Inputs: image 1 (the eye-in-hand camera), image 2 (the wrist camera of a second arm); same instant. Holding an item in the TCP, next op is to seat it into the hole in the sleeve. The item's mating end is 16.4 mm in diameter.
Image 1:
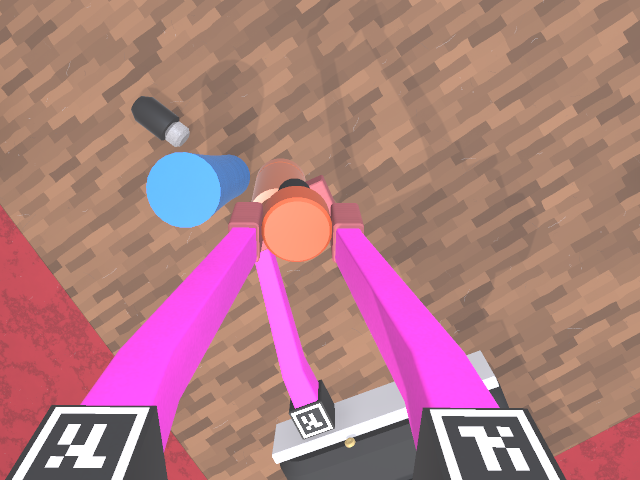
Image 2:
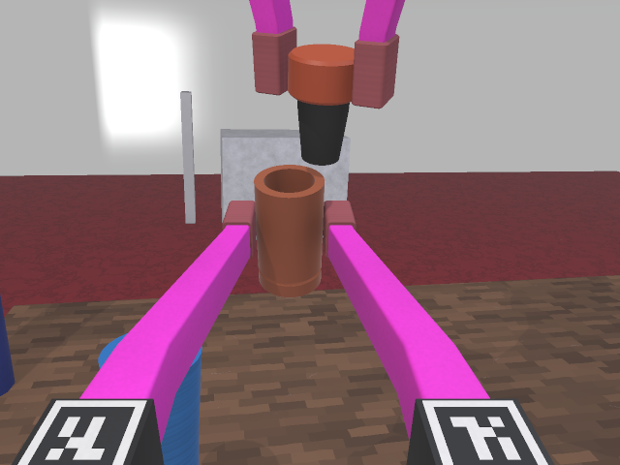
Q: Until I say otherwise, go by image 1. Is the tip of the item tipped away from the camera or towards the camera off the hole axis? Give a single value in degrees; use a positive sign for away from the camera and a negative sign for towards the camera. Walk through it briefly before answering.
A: If it were straight, the item would be seen about 21° from end-on
It's seen about 20° from end-on
Its back end leans 21 - 20 = 1° towards the camera, so its tip points away from the camera
Answer: 1
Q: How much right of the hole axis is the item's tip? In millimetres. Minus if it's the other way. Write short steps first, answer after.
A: Tip at [294, 194], hole at [278, 216]
Gap along the axis ≈ 5.0 mm
Pushed straight in, it lands at [294, 189]
Its miss has a component of 14.9 px right
Scale that way ≈ 2.52 px/mm
Offset = 14.9 / 2.52 = 5.9 mm
Answer: 5.9
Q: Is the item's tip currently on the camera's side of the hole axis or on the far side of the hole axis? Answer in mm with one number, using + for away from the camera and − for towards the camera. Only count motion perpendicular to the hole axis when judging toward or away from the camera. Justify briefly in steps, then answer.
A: Image 1: tip at [294, 194], hole at [278, 216]
Image 2: tip at [320, 157], hole at [289, 180]
Let g be the gap along the axis, d the offset away from image 1's camera, and s the offset to the right in image 1
s ≈ 5.9 mm
In image 1 it looks -8.8 mm out along the axis: 0.39 g + 0.92 d - 0.03 s = -8.8
In image 2 it looks 7.8 mm out along the axis: 0.88 g - 0.41 d - 0.22 s = 7.8
Solving: g = 5.0 mm, d = -11.5 mm
Answer: -11.5
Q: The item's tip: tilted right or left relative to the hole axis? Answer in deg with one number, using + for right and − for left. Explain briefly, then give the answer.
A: Tip at [294, 194]
30 mm back along its center line: [296, 226]
If it were straight, that would be at [294, 226]
The difference has a component of 2.2 px right
At about 3.04 px/mm, that's 2.2 / 3.04 = 0.7 mm
Its back end leans asin(0.7 / 30) = 1° that way, so its tip points left
Answer: -1
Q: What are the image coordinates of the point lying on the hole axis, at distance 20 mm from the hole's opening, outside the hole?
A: [277, 237]
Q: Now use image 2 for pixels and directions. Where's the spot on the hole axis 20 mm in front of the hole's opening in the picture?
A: [289, 122]
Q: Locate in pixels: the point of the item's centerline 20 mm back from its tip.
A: [323, 99]
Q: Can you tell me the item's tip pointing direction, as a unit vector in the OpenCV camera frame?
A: [-0.02, 0.84, 0.55]
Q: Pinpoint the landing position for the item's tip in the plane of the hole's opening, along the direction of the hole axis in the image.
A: [319, 170]
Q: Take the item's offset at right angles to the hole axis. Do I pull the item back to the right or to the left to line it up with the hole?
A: left
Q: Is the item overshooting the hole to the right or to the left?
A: right
